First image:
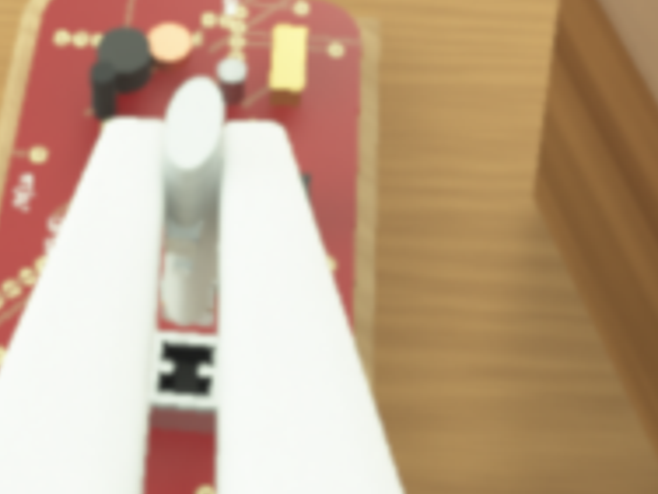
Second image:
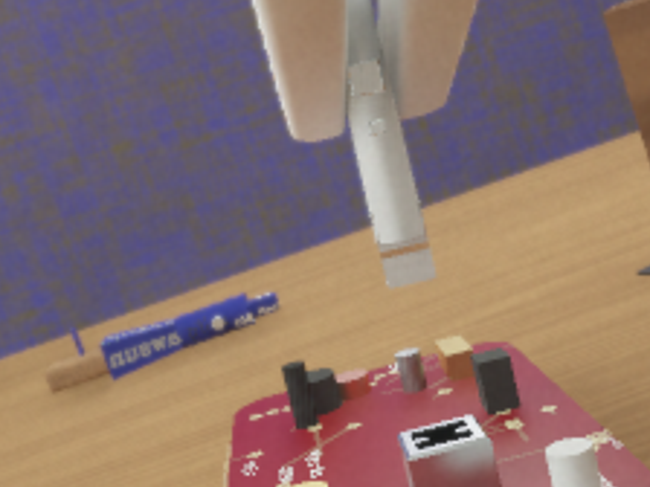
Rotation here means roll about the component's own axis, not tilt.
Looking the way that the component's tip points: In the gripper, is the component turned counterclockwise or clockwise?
clockwise
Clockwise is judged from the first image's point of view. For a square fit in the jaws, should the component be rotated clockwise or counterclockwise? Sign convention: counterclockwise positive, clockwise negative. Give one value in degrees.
8
